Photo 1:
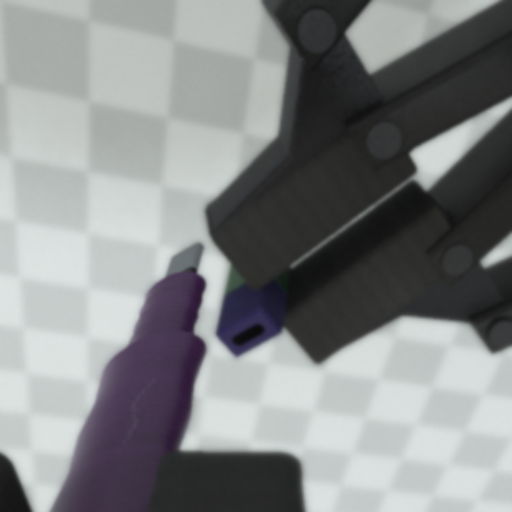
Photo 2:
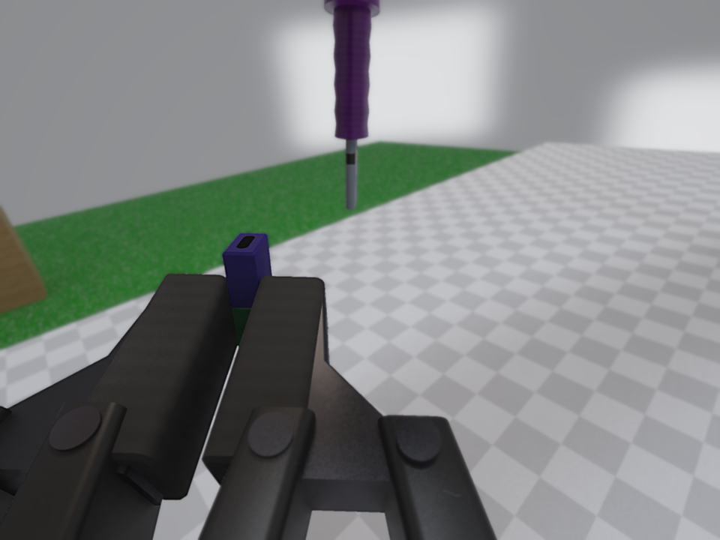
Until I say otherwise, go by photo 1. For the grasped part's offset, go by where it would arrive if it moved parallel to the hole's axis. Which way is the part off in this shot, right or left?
It's off to the left.
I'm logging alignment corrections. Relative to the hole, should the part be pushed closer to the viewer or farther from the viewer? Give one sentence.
It should be pushed farther from the viewer.
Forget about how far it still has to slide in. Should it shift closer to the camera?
No
